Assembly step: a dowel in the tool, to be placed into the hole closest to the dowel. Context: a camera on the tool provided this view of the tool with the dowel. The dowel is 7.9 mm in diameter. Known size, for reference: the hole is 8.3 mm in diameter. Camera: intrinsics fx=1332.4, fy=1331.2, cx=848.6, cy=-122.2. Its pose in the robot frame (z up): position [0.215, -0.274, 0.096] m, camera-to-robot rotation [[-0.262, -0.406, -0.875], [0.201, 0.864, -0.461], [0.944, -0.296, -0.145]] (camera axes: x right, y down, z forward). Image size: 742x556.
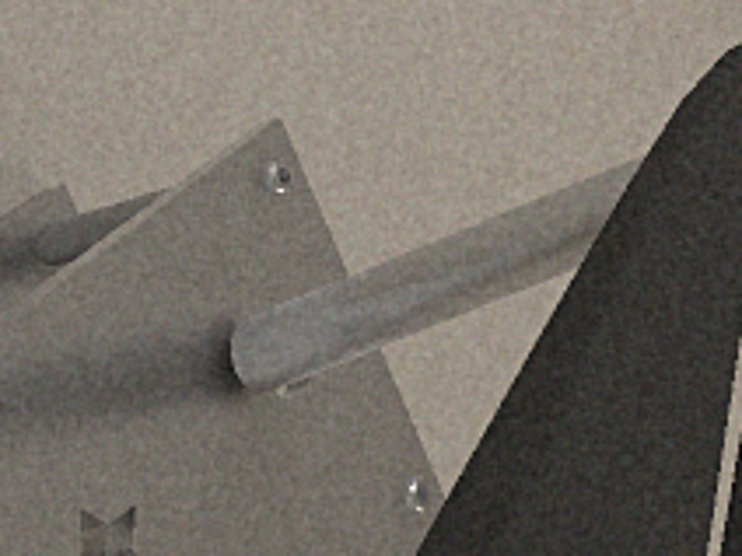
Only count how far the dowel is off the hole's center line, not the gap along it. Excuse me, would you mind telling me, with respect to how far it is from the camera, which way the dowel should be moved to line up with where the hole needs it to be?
Farther from the camera

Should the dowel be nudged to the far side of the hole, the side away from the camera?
Yes

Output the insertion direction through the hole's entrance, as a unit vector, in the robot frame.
[0.00, 0.00, -1.00]

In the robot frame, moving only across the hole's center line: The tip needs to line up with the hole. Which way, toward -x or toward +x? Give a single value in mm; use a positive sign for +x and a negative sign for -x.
-7

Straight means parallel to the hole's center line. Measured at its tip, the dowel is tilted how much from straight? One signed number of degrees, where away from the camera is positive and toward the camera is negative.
+3°

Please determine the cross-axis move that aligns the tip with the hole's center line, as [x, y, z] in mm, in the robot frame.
[-6.9, -0.5, 0.0]

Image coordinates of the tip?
(258, 354)

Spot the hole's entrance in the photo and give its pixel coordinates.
(288, 359)

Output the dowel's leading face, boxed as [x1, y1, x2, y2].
[231, 317, 285, 393]

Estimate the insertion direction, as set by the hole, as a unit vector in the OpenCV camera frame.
[-0.94, 0.30, 0.15]

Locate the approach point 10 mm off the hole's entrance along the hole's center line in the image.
(370, 336)

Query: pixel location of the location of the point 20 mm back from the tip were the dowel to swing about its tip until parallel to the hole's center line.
(432, 306)

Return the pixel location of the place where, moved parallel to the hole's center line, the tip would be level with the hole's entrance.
(246, 358)

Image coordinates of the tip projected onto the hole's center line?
(300, 355)
